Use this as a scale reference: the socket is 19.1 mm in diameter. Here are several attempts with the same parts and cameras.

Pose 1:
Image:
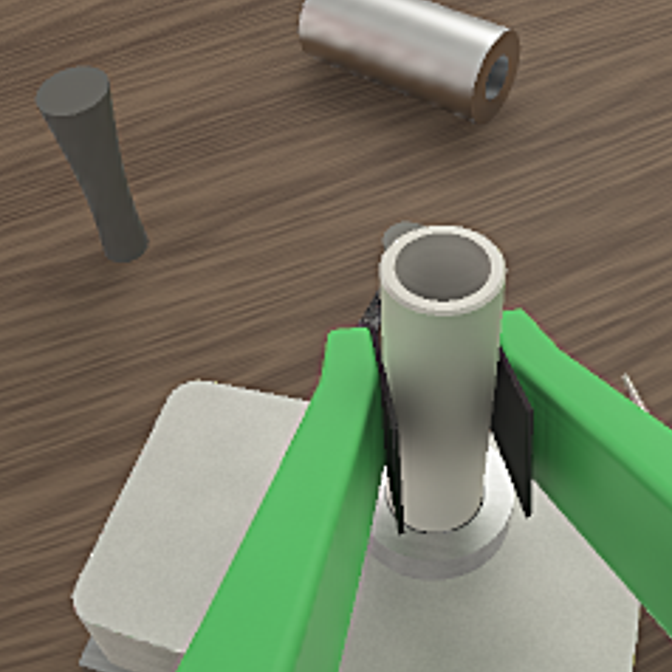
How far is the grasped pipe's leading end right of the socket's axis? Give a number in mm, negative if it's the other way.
0
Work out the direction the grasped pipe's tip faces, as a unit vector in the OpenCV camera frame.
[0.08, 0.79, 0.60]

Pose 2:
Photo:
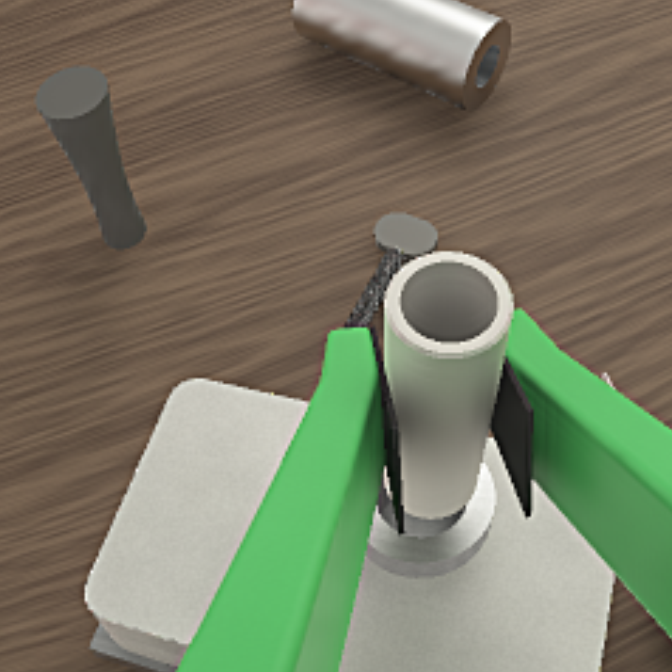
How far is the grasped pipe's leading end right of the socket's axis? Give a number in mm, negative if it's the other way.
+2
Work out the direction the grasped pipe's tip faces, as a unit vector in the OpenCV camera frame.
[0.07, 0.69, 0.72]

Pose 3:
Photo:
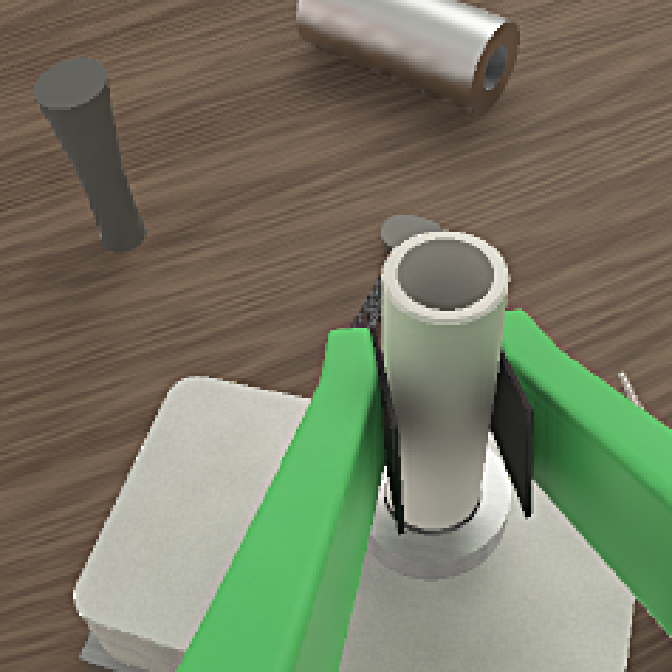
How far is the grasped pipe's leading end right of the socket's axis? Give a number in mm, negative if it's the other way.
0
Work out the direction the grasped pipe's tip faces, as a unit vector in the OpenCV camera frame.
[0.07, 0.77, 0.63]

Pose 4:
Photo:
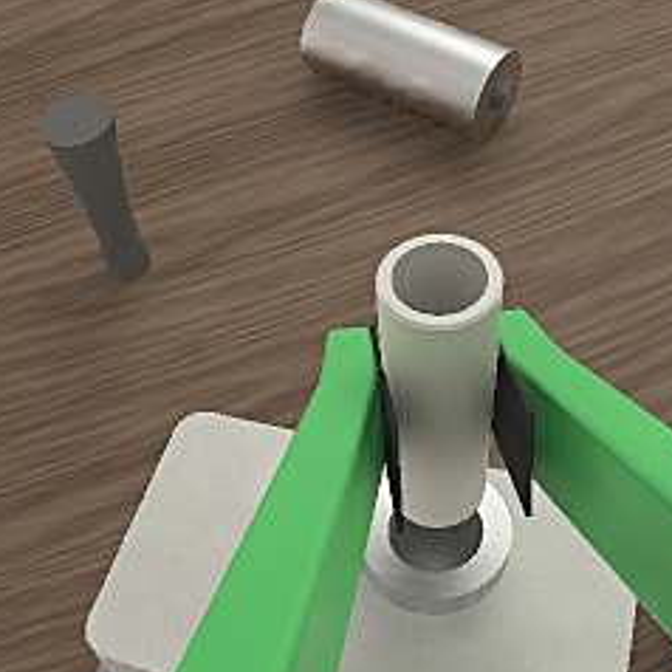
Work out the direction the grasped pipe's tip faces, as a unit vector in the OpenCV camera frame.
[0.10, 0.76, 0.64]

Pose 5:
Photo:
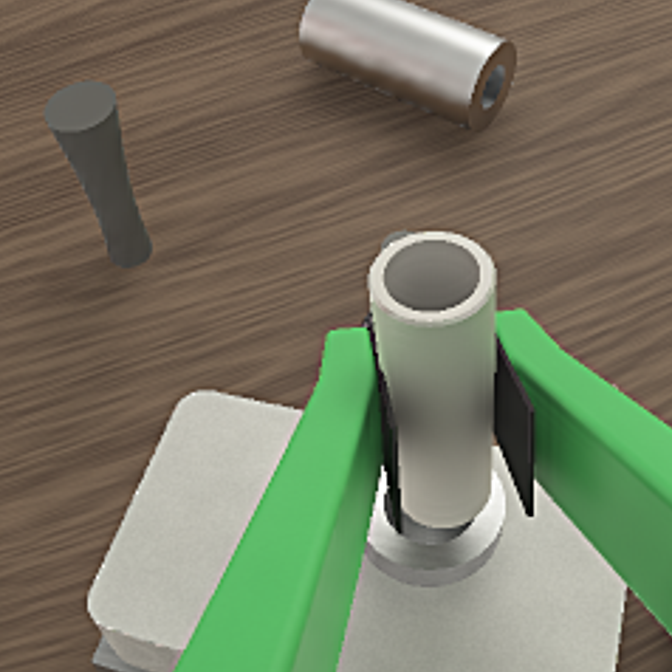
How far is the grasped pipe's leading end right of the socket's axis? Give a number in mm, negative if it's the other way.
+2
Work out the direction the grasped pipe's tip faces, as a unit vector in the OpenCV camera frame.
[0.14, 0.77, 0.63]

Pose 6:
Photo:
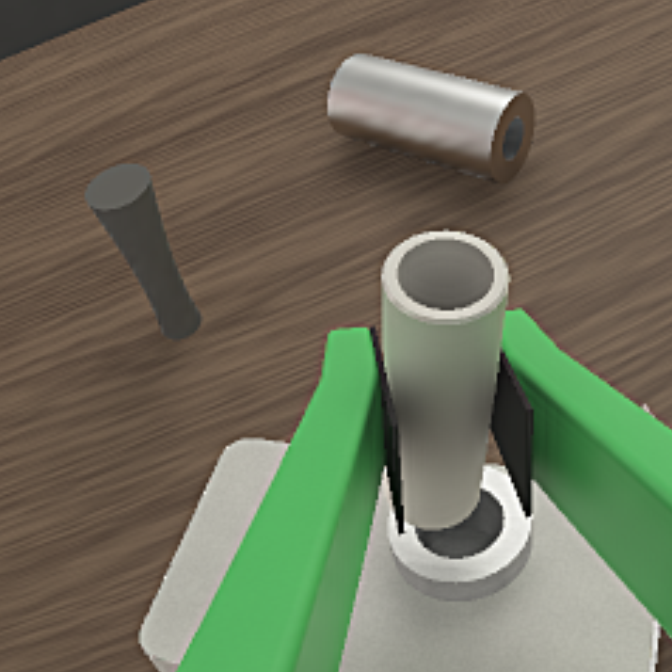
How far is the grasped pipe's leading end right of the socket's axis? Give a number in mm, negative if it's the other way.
-4
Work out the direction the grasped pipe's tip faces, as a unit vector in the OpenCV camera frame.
[0.07, 0.77, 0.63]

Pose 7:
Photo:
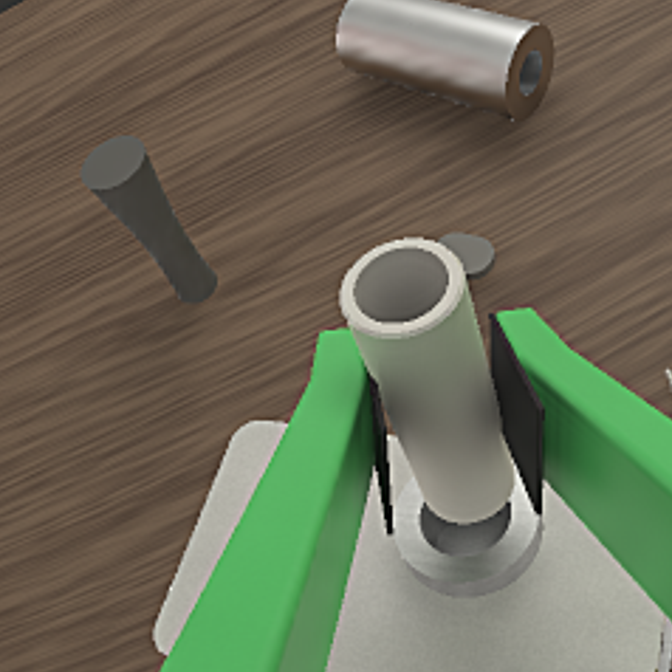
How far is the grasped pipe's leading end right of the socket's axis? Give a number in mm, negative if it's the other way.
+3
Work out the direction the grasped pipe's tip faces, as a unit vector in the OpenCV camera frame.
[0.29, 0.73, 0.62]

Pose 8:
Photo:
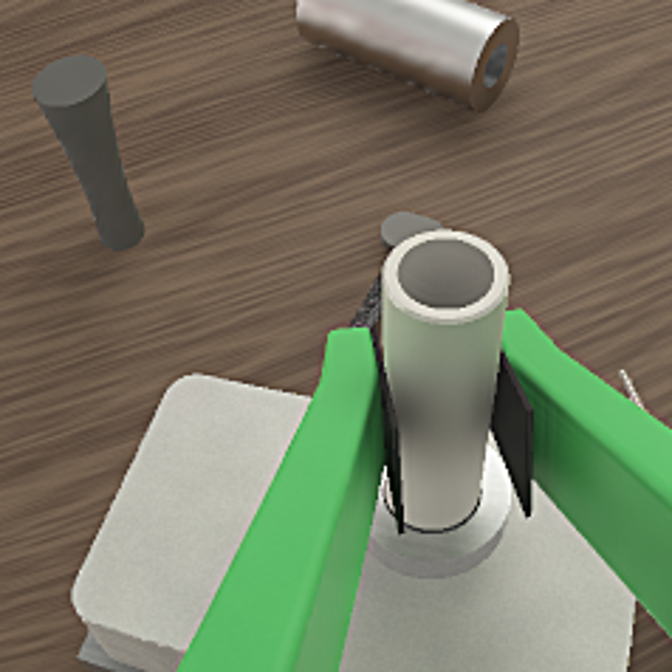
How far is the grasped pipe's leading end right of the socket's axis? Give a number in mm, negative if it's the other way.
0
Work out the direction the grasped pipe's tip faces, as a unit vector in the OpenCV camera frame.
[0.07, 0.77, 0.63]
